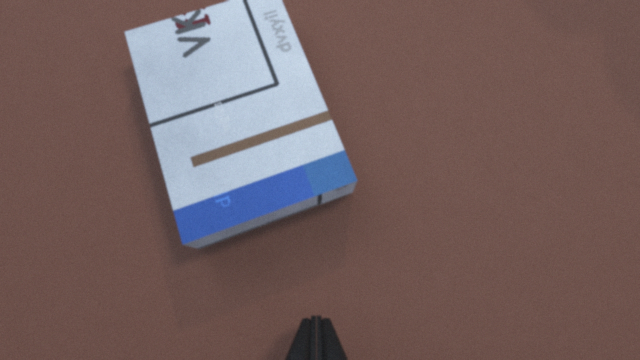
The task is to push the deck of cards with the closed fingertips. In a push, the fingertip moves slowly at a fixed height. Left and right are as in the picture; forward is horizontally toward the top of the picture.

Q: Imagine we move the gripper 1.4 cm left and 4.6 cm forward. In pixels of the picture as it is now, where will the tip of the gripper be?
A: [276, 191]

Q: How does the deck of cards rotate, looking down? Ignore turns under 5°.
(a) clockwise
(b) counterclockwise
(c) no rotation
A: c

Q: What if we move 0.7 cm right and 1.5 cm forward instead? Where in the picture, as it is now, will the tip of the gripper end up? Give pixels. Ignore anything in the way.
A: [338, 284]

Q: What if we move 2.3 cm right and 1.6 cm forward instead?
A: [387, 281]

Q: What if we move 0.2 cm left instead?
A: [309, 335]
